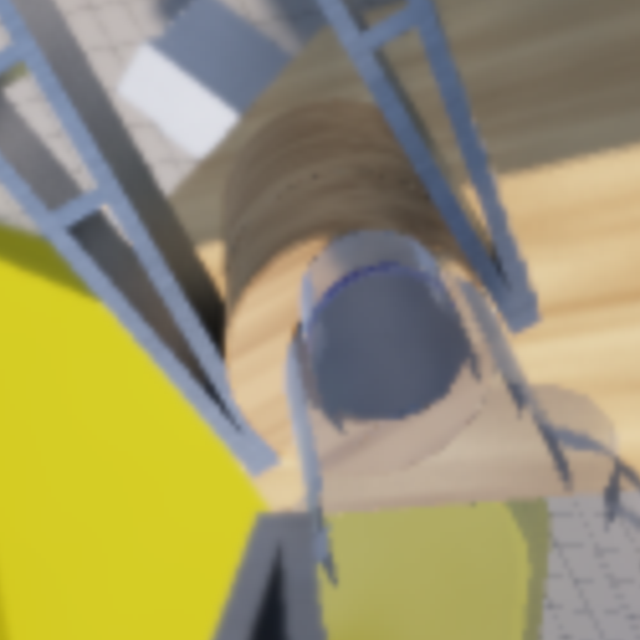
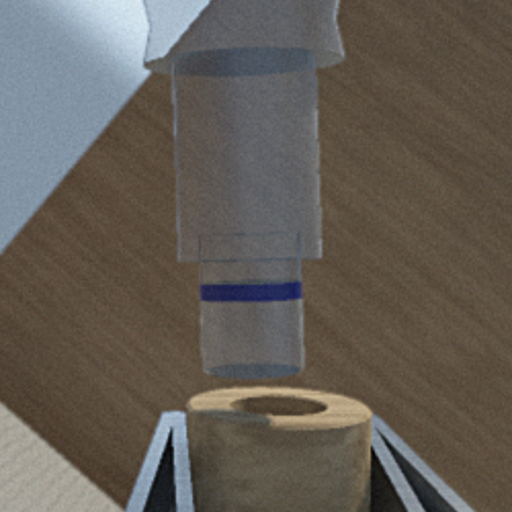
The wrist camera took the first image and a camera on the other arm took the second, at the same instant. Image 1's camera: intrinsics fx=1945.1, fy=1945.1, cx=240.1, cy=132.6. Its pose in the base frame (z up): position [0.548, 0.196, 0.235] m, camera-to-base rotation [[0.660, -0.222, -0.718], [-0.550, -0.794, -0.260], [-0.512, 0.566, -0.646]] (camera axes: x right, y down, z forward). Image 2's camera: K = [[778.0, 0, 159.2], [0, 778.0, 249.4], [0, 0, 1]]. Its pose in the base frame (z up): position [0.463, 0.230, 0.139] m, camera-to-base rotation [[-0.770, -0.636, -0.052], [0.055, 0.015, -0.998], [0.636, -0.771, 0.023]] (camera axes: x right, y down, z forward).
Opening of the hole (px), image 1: (362, 355)
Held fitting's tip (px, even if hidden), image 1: (371, 296)
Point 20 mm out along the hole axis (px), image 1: (382, 467)
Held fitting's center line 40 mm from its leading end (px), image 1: (453, 543)
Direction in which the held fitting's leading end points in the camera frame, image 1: [-0.06, -0.29, 0.96]
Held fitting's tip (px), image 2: (253, 370)
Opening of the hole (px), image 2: (277, 404)
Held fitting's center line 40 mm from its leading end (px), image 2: (242, 27)
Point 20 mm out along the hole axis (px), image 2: (279, 244)
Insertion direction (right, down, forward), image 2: [-0.01, 1.00, 0.01]
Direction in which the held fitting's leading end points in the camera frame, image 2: [0.03, 1.00, 0.00]
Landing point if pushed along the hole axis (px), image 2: (252, 415)
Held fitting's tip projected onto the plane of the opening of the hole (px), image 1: (366, 272)
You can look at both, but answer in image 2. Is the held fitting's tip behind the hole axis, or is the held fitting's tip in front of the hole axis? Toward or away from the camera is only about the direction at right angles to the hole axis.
In front
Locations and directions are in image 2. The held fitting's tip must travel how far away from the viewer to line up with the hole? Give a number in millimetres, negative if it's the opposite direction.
6.8
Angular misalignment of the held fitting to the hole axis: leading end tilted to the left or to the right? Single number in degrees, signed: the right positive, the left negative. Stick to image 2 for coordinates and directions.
3
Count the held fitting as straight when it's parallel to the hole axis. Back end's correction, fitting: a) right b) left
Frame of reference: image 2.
a
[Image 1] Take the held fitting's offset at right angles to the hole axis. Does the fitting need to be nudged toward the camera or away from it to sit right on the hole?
Away from it
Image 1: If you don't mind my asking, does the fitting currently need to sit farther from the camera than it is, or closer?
farther
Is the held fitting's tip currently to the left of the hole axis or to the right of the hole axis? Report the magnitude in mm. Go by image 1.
Right, 1.6 mm
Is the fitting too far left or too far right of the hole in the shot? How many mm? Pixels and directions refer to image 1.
Right, 1.6 mm
